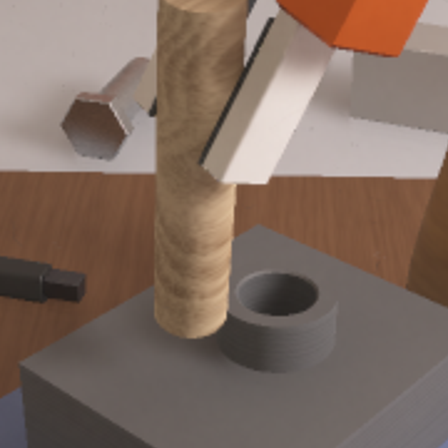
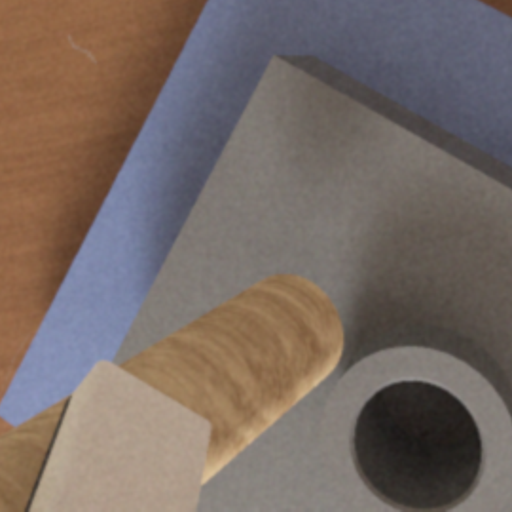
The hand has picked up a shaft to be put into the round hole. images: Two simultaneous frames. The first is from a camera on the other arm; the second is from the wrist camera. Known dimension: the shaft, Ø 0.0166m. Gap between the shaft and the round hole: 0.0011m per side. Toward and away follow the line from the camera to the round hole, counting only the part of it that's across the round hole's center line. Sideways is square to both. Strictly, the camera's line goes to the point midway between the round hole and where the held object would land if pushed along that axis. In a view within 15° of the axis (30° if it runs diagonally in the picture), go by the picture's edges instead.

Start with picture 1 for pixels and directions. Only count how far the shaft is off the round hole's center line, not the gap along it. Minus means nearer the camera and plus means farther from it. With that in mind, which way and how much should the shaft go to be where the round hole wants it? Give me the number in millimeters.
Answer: +14 mm
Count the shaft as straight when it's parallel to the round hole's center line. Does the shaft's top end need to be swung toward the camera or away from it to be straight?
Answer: The top end needs to be swung away from the camera.
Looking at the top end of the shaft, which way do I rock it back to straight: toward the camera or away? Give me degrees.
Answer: Away from the camera, 13°
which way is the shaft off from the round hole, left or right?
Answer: left
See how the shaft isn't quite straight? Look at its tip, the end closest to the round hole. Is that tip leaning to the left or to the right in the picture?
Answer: Left
